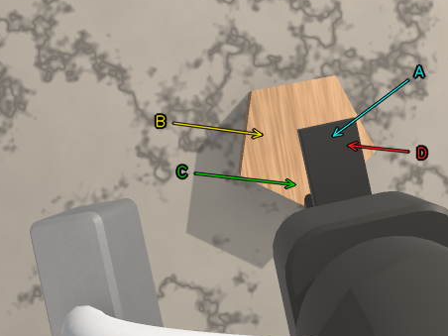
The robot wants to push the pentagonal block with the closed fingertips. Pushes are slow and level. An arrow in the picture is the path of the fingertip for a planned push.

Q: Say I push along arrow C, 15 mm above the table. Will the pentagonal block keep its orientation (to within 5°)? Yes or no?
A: No
